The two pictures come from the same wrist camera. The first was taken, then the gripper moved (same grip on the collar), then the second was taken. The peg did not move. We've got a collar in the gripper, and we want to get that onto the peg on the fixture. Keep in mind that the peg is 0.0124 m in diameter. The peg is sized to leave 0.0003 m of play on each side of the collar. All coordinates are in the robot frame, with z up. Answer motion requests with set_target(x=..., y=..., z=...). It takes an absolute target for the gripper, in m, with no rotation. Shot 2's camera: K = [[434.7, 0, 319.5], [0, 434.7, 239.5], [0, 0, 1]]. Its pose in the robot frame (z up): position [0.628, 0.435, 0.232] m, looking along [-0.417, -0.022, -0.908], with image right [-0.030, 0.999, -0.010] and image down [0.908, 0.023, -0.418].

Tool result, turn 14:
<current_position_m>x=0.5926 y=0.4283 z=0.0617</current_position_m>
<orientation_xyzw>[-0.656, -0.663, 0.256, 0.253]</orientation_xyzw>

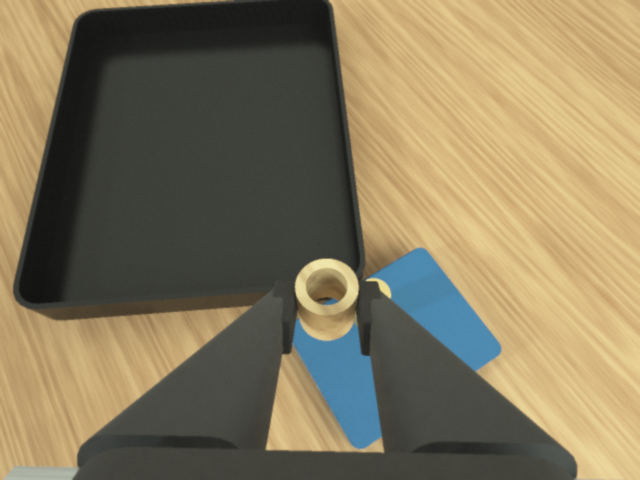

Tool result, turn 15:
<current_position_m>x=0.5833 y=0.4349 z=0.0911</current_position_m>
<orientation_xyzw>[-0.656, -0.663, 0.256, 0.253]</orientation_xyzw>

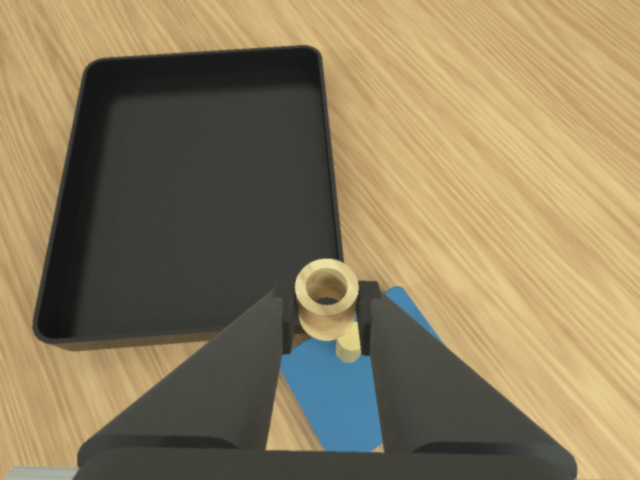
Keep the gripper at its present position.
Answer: set_target(x=0.5833, y=0.4349, z=0.0911)
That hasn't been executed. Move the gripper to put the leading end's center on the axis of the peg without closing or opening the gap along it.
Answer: set_target(x=0.5825, y=0.4457, z=0.0911)
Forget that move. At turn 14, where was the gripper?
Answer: x=0.5926 y=0.4283 z=0.0617
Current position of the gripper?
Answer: x=0.5833 y=0.4349 z=0.0911
